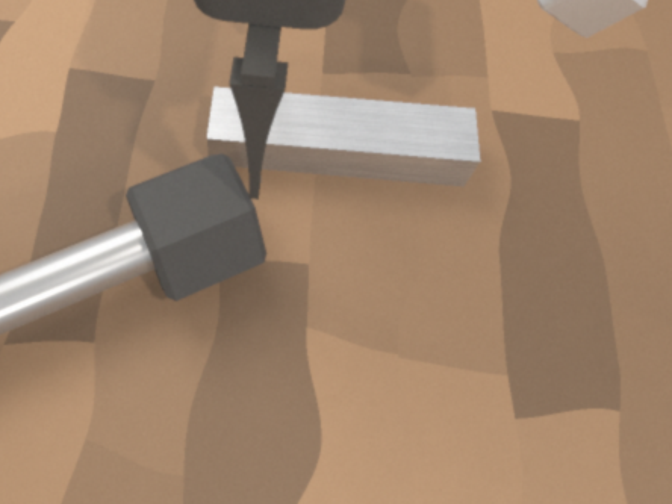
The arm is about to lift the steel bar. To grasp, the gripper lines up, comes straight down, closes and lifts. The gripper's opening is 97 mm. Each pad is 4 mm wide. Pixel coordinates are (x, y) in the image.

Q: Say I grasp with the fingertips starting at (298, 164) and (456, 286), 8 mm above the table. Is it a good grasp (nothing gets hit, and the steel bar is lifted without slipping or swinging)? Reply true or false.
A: false
